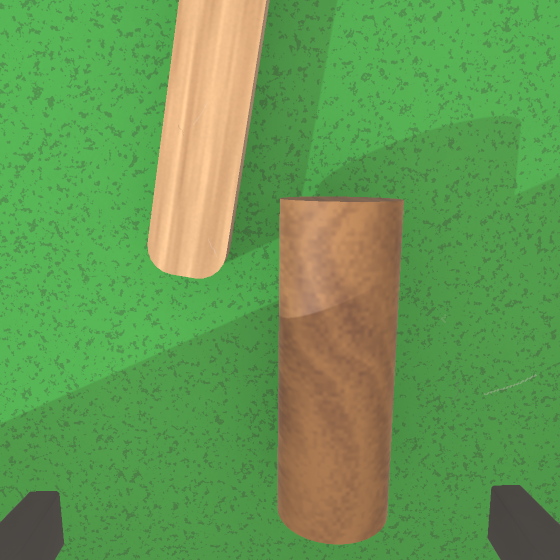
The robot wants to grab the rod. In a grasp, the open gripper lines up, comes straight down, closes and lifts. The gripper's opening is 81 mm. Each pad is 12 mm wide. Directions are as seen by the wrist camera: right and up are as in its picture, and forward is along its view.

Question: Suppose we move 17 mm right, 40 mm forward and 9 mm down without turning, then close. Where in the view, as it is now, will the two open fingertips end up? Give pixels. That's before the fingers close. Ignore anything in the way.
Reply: (188, 485) and (494, 481)

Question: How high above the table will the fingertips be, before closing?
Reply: 5 mm

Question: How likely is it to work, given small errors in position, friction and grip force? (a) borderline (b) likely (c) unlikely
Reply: b

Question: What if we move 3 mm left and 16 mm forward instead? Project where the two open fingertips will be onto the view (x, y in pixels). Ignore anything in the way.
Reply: (79, 485) and (447, 481)
